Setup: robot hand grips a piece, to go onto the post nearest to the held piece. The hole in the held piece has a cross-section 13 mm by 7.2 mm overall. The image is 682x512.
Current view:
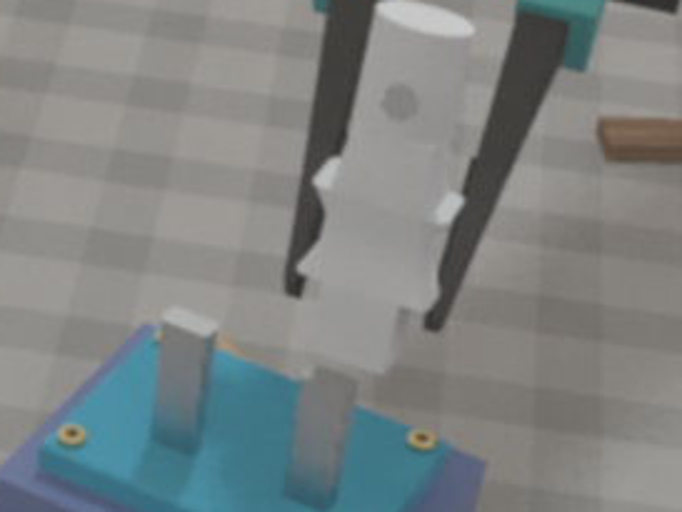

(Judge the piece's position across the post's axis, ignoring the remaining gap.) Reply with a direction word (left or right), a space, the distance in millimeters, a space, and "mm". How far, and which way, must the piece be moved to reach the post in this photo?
left 4.1 mm
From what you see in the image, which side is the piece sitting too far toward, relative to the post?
The right
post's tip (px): (330, 377)
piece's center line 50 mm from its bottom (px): (399, 138)
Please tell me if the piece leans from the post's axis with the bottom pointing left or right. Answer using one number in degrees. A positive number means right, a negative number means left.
-1.3
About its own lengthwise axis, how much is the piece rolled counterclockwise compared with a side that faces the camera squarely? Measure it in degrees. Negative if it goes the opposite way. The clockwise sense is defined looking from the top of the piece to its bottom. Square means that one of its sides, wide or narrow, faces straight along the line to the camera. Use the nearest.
-12.9
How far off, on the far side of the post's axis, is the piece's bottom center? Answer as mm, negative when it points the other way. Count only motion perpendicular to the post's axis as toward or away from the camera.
-0.4
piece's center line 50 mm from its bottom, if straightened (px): (392, 146)
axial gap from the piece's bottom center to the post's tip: 8.3 mm
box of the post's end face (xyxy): [299, 360, 361, 395]
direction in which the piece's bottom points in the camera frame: [-0.11, 0.73, 0.67]
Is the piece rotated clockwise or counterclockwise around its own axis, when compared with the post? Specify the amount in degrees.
counterclockwise, 5.7°
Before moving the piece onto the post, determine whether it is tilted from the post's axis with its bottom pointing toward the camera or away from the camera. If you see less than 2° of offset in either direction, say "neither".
toward
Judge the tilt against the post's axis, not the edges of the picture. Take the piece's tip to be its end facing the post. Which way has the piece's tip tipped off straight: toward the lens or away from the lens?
Toward the lens, by 4.2°.
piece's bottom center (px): (354, 351)
